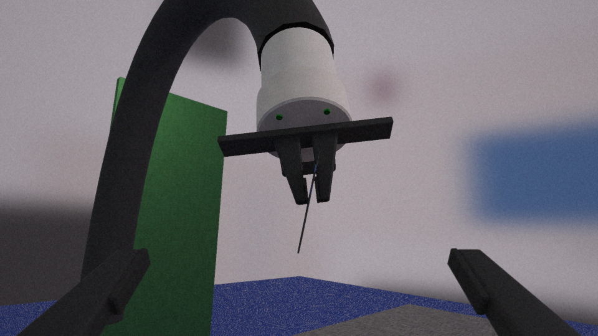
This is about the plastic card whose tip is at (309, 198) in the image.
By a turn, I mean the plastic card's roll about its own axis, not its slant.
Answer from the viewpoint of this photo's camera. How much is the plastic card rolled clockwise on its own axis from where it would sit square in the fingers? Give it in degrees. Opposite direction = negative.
17.8

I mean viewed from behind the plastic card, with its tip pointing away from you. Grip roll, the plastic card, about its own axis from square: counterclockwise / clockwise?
counterclockwise

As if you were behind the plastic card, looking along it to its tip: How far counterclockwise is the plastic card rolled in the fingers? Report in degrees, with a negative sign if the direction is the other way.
17.8

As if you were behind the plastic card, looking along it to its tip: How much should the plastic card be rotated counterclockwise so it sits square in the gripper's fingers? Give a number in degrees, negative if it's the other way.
-17.8
